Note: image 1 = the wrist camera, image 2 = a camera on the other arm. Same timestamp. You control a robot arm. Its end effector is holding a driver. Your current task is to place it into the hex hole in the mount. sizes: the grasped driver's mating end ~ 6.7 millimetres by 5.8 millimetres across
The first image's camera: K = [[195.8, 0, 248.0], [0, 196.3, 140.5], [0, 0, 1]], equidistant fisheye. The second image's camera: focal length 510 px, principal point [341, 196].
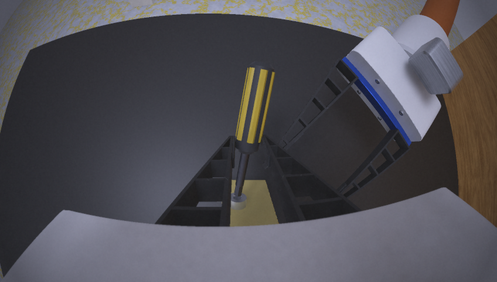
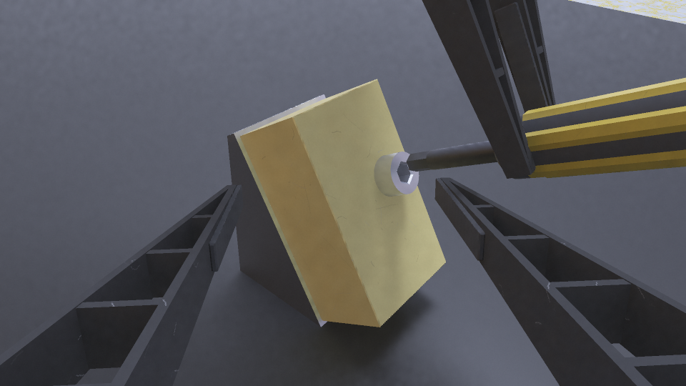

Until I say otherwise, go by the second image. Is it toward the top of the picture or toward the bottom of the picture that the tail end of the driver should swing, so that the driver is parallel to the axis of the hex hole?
up

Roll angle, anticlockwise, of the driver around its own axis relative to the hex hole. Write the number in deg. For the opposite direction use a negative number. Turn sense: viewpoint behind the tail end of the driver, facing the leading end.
-1.5

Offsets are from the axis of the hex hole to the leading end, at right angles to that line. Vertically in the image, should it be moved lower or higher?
Lower

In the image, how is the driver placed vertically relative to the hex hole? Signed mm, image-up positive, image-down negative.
+3.0 mm

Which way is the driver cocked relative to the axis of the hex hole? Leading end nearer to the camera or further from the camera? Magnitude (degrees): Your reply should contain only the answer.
further, 7.0°

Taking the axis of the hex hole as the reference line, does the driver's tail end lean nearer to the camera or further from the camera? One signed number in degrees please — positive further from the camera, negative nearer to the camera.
-7.0

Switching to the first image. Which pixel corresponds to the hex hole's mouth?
[237, 197]

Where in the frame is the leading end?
[237, 194]

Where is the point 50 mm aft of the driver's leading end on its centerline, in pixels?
[248, 137]

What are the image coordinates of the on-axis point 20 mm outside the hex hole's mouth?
[238, 176]

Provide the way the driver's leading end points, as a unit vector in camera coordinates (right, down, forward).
[-0.18, 0.94, 0.29]

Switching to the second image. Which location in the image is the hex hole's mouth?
[405, 172]

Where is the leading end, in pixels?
[412, 162]

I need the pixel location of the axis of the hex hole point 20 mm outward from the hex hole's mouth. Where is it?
[451, 164]

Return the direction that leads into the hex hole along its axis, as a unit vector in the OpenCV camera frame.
[-0.67, 0.10, 0.73]

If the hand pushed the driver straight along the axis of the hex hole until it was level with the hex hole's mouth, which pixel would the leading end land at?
[402, 164]

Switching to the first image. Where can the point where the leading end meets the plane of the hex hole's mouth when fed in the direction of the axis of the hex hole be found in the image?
[237, 199]
